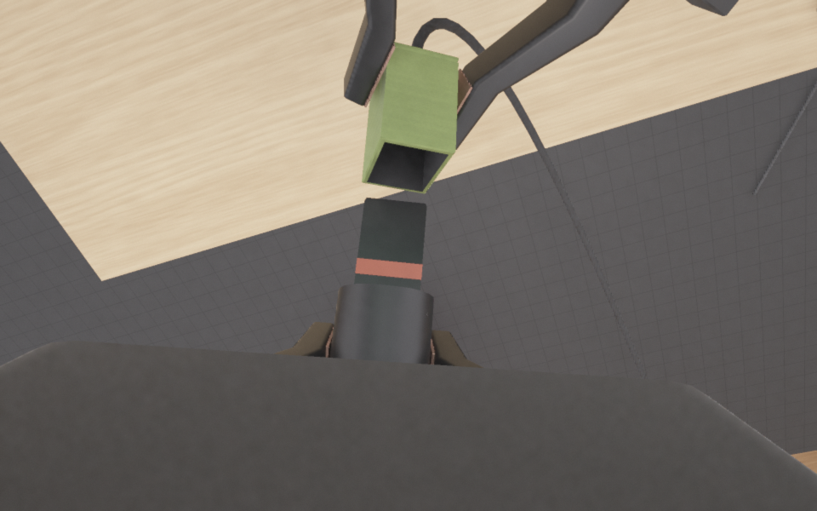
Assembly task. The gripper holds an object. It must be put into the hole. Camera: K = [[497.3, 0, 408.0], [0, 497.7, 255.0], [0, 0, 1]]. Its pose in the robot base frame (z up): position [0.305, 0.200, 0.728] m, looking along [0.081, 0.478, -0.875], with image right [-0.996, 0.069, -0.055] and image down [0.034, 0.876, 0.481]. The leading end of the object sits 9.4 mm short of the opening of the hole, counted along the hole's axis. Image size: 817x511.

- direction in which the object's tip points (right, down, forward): [0.08, -0.94, 0.32]
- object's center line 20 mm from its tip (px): (387, 282)
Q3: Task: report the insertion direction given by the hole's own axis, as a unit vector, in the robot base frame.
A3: [-0.07, -0.67, -0.74]
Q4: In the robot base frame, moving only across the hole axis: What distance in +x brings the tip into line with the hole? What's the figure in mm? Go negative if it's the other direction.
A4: -3.6
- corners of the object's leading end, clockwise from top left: (366, 197), (425, 203), (418, 233), (367, 227)
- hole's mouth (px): (405, 169)
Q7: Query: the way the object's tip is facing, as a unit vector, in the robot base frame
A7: [-0.09, -0.67, -0.74]
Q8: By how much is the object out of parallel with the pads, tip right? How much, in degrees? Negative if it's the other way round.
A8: +1
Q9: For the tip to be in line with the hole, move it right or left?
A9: right
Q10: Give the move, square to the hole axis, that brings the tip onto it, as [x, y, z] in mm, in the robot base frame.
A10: [-3.6, -8.2, 7.8]
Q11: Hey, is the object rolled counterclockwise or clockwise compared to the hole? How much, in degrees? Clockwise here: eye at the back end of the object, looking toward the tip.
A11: 12° counterclockwise
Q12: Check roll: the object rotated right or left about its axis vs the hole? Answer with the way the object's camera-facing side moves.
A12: left
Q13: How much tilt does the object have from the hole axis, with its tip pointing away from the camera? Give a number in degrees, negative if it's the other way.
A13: 0
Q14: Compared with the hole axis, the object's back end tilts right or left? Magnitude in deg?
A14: 1° left
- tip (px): (394, 216)
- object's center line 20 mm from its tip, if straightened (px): (389, 282)
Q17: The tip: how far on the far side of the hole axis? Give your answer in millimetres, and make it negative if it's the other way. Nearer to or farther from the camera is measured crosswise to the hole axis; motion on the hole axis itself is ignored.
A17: +11.7
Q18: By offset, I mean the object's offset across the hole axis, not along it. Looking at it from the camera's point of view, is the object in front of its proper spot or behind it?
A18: behind
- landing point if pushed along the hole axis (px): (396, 187)
